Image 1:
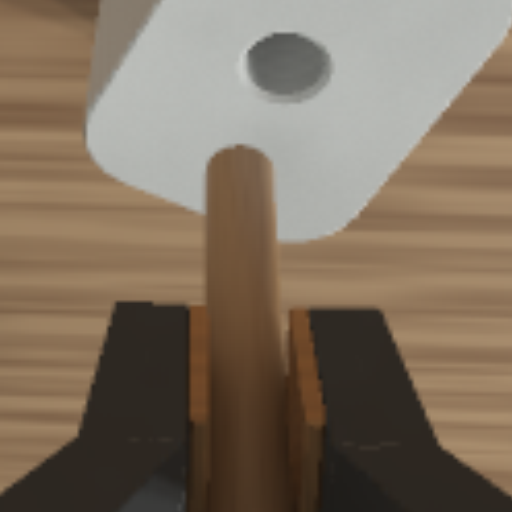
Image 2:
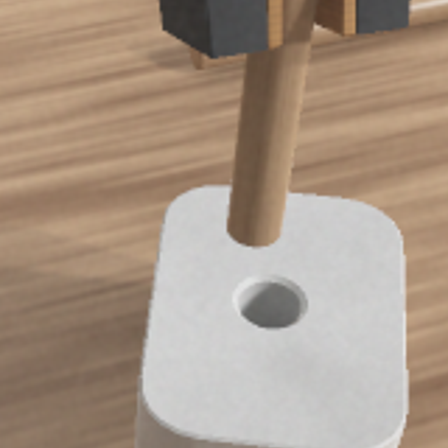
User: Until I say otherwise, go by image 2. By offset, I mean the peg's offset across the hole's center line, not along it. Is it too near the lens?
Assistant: Yes
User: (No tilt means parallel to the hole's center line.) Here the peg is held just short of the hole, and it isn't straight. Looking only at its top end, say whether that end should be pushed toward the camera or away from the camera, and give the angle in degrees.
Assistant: Toward the camera, 4°
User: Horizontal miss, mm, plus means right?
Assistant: -4.5 mm
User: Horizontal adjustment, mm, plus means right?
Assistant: 4.5 mm
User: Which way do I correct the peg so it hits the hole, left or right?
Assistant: right
